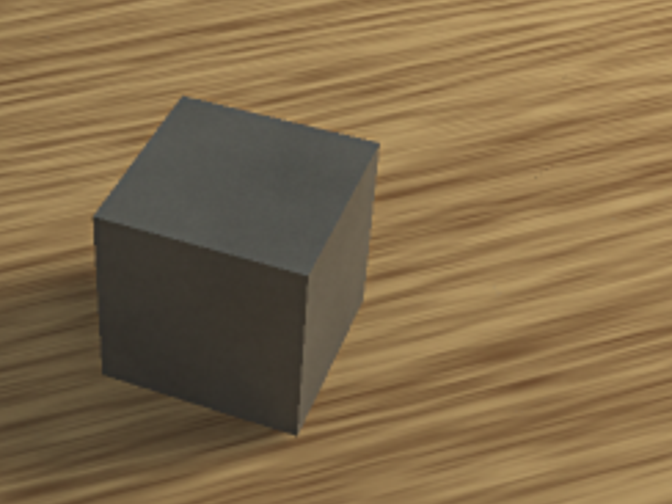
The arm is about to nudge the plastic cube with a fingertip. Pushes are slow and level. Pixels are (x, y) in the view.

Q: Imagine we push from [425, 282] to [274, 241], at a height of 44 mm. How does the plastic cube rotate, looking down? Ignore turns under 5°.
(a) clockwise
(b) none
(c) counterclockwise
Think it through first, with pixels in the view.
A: In the view, it goes mostly left.
The center of mass is at [238, 261]. Projected to the push's height, it's at [239, 202].
The push's line passes below the center of mass.
Pushing left, below the center of mass, turns it clockwise.
Answer: a
